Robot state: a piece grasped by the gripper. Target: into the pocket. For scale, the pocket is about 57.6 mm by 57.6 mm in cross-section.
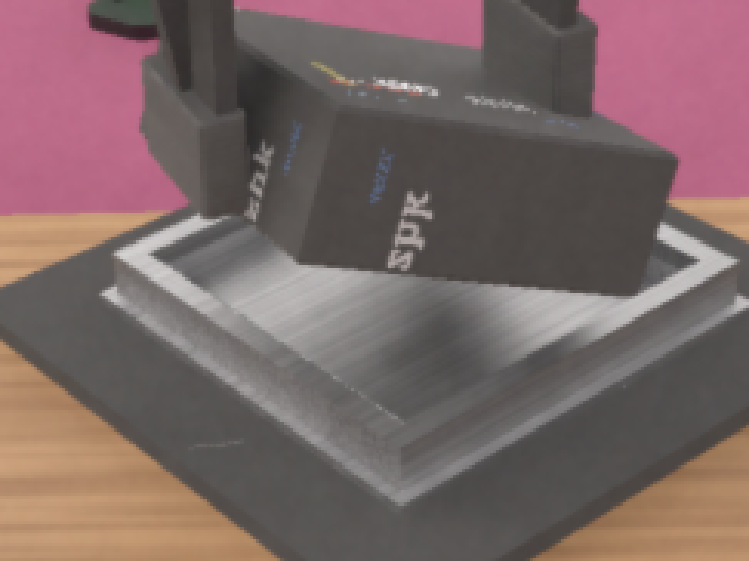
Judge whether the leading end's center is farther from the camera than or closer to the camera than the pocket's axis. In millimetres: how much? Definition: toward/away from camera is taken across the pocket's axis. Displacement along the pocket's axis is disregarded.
9.9 mm closer
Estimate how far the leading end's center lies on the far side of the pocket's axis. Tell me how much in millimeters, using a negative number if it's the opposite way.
-9.9
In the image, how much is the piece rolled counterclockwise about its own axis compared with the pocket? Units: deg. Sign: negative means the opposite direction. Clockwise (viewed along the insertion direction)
-14
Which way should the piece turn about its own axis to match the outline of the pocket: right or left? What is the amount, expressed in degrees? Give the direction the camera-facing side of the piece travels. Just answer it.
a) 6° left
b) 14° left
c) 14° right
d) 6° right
c
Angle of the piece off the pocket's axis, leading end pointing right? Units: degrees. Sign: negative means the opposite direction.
-17
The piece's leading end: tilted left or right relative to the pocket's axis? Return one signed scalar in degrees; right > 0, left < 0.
-17
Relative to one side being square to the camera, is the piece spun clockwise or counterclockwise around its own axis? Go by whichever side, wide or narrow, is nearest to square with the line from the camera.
counterclockwise
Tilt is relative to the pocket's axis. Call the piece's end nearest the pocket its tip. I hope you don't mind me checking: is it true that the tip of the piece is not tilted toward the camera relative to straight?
No
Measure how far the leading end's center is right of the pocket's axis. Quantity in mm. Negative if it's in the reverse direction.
-6.1
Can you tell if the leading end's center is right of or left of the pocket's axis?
left
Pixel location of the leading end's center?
(378, 214)
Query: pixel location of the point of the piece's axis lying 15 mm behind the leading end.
(404, 120)
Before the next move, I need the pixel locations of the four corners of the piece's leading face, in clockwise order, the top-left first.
(143, 136), (441, 175), (628, 298), (298, 264)
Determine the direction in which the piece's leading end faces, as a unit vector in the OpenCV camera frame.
[-0.25, 0.94, 0.25]
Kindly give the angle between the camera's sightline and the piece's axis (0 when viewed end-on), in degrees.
76
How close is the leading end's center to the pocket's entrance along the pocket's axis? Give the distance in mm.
13.9 mm
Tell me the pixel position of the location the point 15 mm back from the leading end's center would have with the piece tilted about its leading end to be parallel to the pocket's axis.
(375, 126)
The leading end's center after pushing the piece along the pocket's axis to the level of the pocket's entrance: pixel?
(381, 292)
